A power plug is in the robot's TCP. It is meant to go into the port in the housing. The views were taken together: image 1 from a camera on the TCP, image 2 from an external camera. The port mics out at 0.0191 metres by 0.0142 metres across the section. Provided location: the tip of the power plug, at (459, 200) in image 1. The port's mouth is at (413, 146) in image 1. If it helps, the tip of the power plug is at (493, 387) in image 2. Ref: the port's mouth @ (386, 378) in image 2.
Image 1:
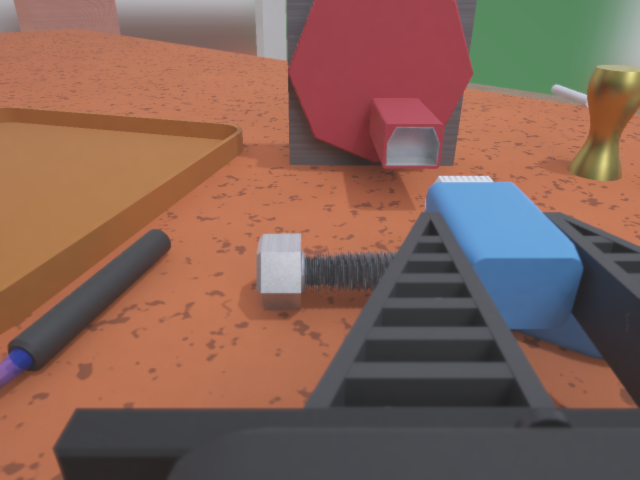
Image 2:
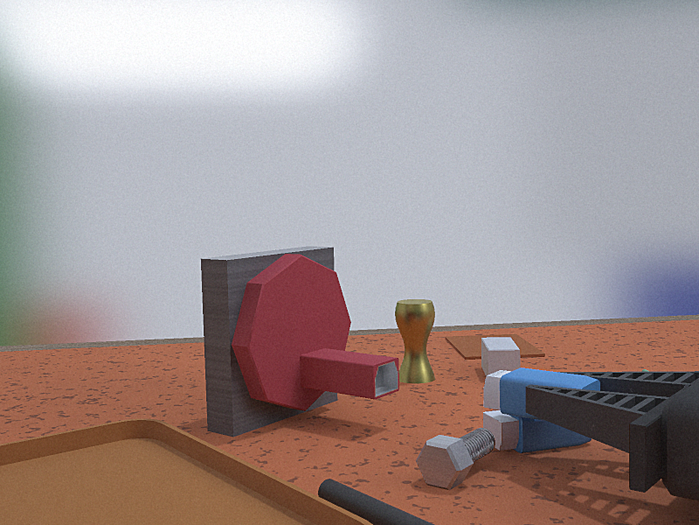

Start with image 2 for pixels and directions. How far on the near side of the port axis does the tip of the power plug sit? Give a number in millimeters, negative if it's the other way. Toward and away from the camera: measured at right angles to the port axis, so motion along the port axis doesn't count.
-1
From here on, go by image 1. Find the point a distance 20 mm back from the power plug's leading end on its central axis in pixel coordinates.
(480, 232)
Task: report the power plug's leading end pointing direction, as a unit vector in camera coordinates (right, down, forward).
[0.00, -0.46, 0.89]
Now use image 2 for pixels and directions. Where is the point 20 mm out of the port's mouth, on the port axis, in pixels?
(420, 383)
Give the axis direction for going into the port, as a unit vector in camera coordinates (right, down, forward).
[-0.79, -0.04, 0.61]
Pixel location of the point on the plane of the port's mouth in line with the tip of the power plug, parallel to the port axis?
(388, 372)
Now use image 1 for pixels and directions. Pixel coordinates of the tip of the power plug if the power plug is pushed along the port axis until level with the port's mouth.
(417, 139)
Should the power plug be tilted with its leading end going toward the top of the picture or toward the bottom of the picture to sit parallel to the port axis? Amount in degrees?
0 deg
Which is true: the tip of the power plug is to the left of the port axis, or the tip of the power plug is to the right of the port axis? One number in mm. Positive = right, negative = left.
1
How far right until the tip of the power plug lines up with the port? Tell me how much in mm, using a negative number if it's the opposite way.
-1
